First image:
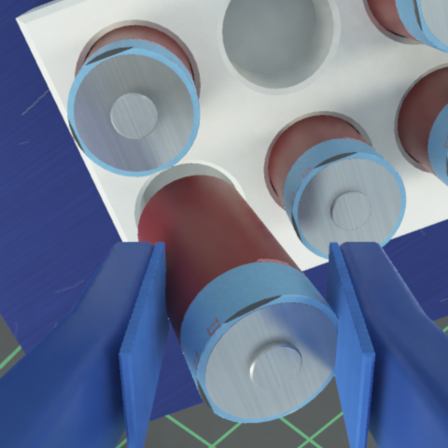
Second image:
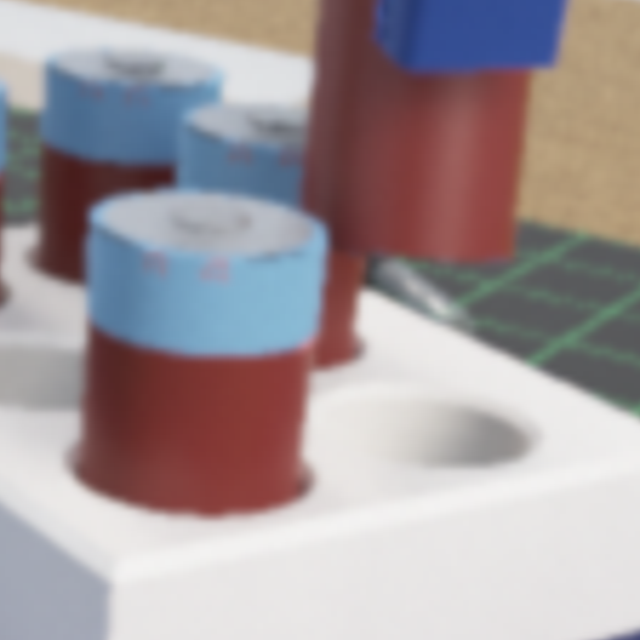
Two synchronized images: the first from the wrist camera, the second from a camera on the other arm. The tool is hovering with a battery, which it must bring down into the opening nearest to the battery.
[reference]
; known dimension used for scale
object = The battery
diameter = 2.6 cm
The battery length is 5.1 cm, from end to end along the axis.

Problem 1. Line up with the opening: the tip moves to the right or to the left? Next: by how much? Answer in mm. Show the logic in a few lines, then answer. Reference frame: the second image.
Tip at (403, 252), opening at (426, 424)
Gap along the axis ≈ 22.2 mm
Pushed straight in, it lands at (382, 426)
Its miss has a component of 42.9 px to the left
Scale that way ≈ 8.04 px/mm
Offset = 42.9 / 8.04 = 5.3 mm
Final answer: 5.3 mm right
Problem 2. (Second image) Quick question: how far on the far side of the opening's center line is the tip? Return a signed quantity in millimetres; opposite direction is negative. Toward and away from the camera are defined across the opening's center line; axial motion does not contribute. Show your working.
The second image: tip at (403, 252), opening at (426, 424)
The first image: tip at (193, 227), opening at (191, 213)
Let g be the gap along the axis, d the offset away from the second image's camera, and s the offset to the right in the second image
s ≈ -5.3 mm
In the second image it looks 19.9 mm out along the axis: 0.94 g + 0.35 d = 19.9
In the first image it looks 0.1 mm across the axis (right is positive): 0.89 d - 0.46 s = 0.1
Solving: g = 22.1 mm, d = -2.6 mm
Final answer: -2.6
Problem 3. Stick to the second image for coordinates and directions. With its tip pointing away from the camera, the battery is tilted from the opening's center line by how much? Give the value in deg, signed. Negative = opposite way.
-13
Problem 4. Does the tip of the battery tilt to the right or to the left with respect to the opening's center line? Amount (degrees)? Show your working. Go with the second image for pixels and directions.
Tip at (403, 252)
10 mm back along its center line: (412, 167)
If it were straight, that would be at (413, 170)
The difference has a component of 1.6 px to the left
At about 8.48 px/mm, that's 1.6 / 8.48 = 0.2 mm
Its tail end leans asin(0.2 / 10) = 1° that way, so its tip points to the right
Final answer: 1° right
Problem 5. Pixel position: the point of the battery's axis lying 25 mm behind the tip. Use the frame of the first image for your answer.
(227, 284)
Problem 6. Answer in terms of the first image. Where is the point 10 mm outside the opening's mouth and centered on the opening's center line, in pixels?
(193, 229)
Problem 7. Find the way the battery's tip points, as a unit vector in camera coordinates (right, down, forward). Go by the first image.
[-0.33, -0.46, 0.82]
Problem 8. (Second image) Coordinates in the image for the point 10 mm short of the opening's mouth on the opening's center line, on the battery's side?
(436, 348)
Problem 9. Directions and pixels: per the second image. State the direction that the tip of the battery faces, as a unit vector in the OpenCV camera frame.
[-0.09, 0.97, 0.22]
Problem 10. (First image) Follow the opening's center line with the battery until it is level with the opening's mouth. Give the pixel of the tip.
(189, 192)
